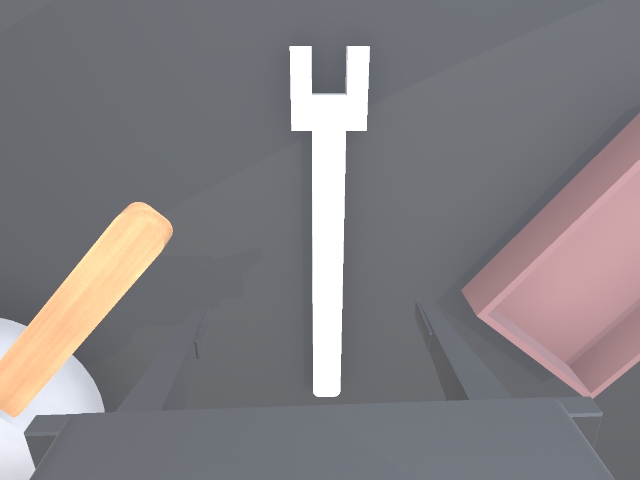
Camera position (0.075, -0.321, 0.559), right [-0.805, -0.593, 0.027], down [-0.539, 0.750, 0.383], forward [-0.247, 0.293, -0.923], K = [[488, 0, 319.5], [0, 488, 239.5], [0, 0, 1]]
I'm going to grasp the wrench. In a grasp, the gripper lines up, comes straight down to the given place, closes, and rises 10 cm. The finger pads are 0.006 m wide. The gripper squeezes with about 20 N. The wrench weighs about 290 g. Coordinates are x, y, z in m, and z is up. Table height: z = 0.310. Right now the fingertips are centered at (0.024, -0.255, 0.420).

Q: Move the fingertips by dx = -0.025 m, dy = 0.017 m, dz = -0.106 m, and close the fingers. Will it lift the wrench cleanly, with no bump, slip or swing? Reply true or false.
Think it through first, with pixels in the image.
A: Open fingertips: (268, 259) and (389, 255)
Their height above the table: 0.004 m
Way in: clear.
The fingers overlap it by 0.005 m from their tips.
Width at the pads: 0.016 m
Once gripped, the pads press on it head-on.
Weight: about 290 g
Center of mass: (327, 227), 0.018 m horizontally from the middle of where it's gripped
The pads can hold that.
Answer: true

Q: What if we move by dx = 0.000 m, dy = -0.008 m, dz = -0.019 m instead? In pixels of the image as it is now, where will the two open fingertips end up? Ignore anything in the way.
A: (233, 270) and (419, 264)

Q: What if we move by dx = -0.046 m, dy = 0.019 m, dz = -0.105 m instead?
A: (297, 281) and (416, 278)
